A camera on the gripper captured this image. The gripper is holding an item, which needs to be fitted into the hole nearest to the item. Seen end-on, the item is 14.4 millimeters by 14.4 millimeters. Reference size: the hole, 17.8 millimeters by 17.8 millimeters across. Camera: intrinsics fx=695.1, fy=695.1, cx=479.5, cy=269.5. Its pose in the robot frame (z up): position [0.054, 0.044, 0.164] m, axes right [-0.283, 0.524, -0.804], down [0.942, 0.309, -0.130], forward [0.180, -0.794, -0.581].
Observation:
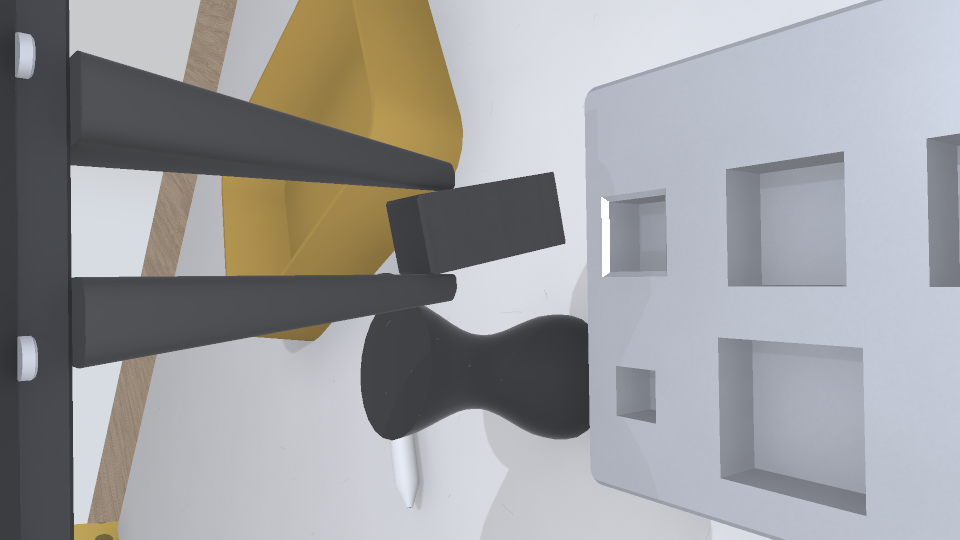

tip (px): [540, 210]
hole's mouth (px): [632, 234]
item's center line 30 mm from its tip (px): [412, 236]
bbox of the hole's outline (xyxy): [605, 194, 662, 271]
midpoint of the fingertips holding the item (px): [448, 232]
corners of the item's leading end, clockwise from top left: [516, 182], [554, 174], [565, 240], [527, 242]
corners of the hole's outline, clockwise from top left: [605, 201], [661, 194], [662, 270], [606, 271]
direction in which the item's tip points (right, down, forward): [0.83, -0.20, 0.52]
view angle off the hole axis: 42 deg
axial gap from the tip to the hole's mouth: 35.0 mm
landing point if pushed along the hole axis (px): [652, 216]
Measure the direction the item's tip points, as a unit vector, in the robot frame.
[-0.33, -0.04, -0.94]
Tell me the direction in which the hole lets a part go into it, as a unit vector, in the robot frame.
[-0.13, -0.04, -0.99]
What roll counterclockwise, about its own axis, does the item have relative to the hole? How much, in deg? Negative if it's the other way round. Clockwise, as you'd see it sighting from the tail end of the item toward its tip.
0
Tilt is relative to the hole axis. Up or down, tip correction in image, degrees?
Down 12°
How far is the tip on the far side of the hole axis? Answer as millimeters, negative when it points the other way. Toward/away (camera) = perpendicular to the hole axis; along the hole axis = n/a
-5.6
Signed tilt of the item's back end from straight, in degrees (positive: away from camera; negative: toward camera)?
+3°
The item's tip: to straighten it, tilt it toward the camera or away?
Away, by 3°.
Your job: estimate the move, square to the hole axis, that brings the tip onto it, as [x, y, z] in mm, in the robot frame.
[5.6, -4.5, -0.5]
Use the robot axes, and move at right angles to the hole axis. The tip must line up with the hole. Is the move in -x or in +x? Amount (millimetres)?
+x, 5.6 mm
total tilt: 12 deg
